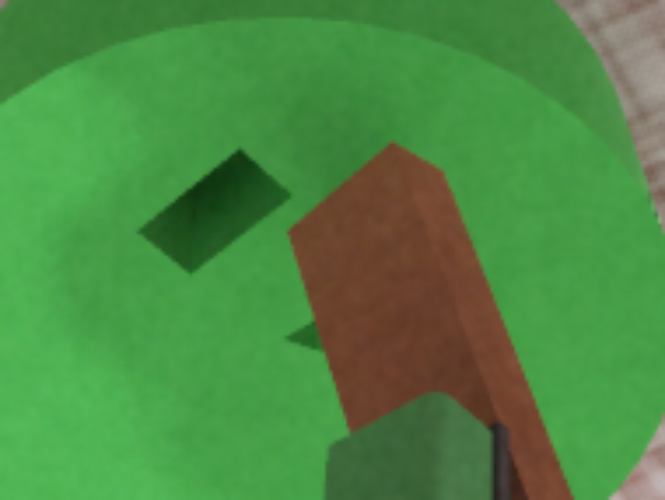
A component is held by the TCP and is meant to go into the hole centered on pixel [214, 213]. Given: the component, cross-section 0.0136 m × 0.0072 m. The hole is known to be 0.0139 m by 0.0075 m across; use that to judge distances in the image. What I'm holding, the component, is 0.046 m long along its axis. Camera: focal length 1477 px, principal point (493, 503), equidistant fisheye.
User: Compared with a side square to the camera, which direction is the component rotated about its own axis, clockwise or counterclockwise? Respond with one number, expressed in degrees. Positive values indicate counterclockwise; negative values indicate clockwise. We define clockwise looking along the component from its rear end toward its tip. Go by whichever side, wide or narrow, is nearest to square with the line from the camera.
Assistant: +30

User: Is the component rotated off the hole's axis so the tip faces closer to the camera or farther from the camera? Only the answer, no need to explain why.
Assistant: closer

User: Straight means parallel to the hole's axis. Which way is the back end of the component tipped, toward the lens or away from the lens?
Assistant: Away from the lens

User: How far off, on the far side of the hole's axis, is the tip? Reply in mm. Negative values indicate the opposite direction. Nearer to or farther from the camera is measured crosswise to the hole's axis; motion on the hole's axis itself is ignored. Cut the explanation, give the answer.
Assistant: -5

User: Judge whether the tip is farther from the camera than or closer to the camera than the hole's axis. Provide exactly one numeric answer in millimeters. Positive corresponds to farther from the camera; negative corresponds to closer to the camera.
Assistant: -5

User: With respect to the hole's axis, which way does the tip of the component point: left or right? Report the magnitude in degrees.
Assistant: 13 degrees left

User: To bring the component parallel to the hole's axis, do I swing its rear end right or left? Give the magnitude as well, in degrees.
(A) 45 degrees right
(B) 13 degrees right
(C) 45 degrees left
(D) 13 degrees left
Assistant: D

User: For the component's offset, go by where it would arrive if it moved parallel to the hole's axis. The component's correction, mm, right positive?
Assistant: -14 mm

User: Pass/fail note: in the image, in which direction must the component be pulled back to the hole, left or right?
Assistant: Left
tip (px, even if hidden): (363, 196)
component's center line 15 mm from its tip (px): (408, 322)
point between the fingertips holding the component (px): (493, 492)
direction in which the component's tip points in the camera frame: [-0.30, -0.84, 0.45]
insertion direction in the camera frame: [-0.11, -0.73, 0.68]
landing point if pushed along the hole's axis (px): (361, 167)
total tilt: 18 degrees
